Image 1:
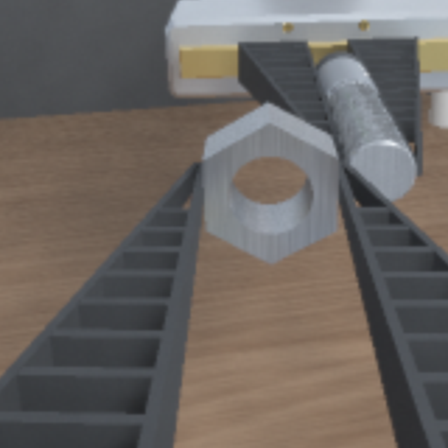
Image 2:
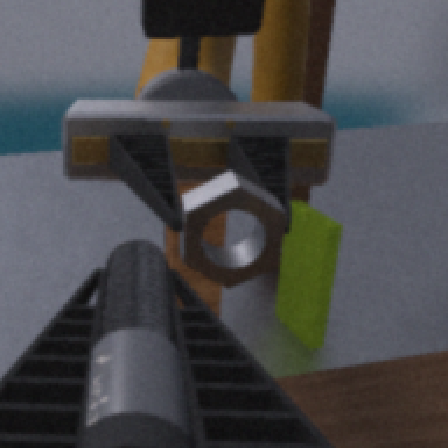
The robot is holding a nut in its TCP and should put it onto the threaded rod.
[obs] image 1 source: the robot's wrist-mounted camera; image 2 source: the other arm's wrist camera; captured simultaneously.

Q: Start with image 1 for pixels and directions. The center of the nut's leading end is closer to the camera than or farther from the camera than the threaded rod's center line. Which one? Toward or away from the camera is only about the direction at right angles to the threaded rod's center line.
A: closer
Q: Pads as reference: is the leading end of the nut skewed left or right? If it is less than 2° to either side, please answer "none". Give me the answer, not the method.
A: none
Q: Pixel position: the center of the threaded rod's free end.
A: [381, 174]
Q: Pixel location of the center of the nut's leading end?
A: [268, 169]
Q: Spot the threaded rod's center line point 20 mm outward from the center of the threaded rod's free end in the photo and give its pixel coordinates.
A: [395, 207]
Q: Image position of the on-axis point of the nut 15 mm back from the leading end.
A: [270, 192]
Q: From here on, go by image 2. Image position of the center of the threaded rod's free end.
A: [137, 266]
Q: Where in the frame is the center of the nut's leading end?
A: [233, 239]
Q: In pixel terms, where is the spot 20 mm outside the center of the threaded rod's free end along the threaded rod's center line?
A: [137, 244]
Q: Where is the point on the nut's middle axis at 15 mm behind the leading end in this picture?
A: [227, 223]
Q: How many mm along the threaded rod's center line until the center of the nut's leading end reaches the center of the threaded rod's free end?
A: 10.0 mm
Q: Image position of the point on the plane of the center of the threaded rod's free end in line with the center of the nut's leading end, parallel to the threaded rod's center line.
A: [238, 250]
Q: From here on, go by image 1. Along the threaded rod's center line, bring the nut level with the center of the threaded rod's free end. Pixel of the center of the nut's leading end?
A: [267, 154]
